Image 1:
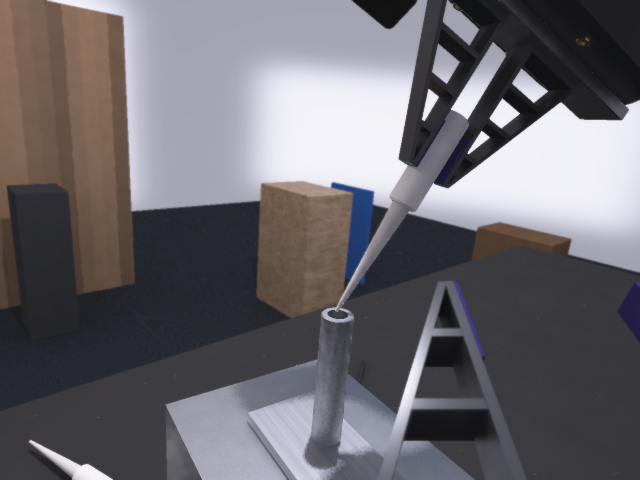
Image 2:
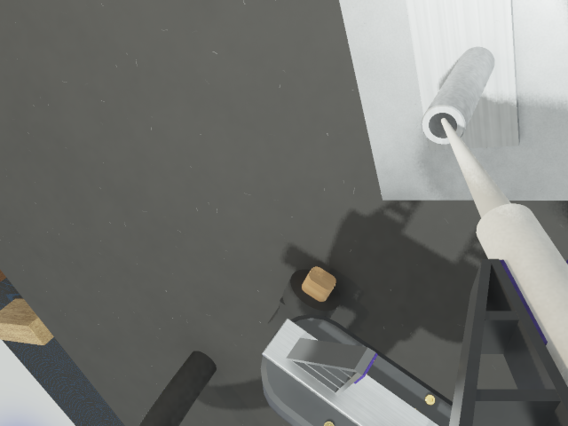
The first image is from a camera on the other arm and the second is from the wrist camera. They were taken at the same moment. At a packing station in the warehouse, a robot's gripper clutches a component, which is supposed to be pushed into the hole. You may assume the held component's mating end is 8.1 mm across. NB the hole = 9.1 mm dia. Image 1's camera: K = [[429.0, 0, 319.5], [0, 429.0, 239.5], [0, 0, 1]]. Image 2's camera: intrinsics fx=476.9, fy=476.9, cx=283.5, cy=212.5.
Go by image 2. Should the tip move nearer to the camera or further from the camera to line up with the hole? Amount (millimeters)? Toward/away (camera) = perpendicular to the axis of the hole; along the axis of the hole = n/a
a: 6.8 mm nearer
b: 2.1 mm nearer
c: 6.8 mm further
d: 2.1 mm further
d
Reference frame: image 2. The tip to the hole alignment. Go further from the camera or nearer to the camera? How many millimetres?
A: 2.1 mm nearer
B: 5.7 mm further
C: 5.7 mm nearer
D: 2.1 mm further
D
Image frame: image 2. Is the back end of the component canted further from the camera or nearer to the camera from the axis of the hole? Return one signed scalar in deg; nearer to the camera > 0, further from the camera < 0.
8
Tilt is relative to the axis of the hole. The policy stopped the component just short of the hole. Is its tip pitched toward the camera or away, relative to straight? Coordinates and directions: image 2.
Its tip is pitched away from the camera.
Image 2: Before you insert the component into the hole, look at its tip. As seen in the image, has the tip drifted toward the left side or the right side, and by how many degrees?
The left side, 26 degrees
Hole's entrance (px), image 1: (337, 314)
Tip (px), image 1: (336, 311)
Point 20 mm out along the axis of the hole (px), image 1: (342, 270)
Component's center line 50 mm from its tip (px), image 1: (397, 211)
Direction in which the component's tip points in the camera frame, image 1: [-0.51, 0.85, 0.11]
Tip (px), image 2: (443, 120)
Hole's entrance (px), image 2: (442, 125)
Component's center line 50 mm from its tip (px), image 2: (498, 215)
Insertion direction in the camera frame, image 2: [0.46, -0.55, 0.70]
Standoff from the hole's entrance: 0.5 mm
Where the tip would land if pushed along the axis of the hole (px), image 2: (443, 119)
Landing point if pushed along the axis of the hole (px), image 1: (336, 312)
